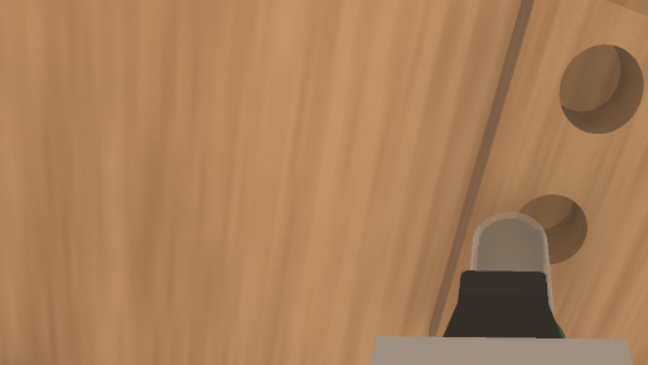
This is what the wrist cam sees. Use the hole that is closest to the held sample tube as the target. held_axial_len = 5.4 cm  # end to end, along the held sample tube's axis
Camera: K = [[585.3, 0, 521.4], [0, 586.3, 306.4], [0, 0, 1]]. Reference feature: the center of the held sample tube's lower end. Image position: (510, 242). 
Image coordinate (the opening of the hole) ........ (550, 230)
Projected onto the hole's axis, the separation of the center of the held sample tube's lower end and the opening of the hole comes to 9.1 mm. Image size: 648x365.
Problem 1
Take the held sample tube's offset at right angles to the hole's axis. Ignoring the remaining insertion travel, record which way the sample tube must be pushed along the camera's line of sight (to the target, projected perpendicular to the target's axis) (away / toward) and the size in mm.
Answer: Away, 3.8 mm
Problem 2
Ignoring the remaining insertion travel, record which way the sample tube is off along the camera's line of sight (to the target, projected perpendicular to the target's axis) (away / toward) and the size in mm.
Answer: Toward, 3.8 mm
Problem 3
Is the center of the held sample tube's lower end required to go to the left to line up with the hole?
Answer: No
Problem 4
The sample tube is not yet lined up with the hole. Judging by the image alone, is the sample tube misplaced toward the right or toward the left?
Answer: Toward the left
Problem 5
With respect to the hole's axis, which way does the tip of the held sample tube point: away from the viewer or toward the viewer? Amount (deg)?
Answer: Toward, 5°
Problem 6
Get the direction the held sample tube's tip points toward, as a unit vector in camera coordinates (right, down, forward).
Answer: [-0.02, -0.61, 0.79]
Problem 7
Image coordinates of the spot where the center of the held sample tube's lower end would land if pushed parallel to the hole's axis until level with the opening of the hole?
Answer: (507, 228)
